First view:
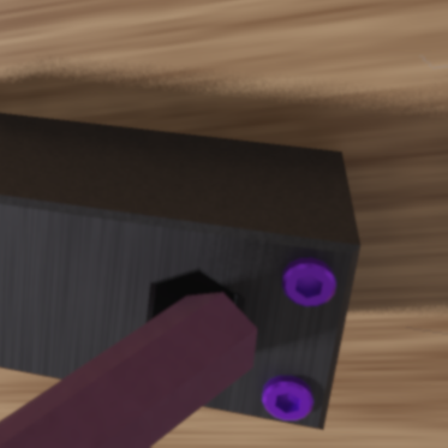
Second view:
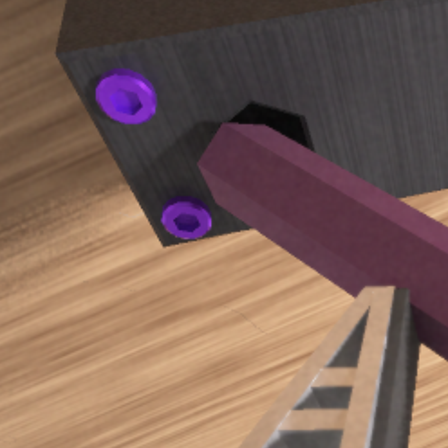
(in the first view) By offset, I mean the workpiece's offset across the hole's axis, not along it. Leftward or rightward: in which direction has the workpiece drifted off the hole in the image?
Rightward
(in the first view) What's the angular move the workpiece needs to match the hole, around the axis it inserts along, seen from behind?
2 degrees clockwise
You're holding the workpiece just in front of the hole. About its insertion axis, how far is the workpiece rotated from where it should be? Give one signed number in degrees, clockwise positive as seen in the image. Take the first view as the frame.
-2°
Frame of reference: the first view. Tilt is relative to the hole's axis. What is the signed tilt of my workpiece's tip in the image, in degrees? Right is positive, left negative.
31°
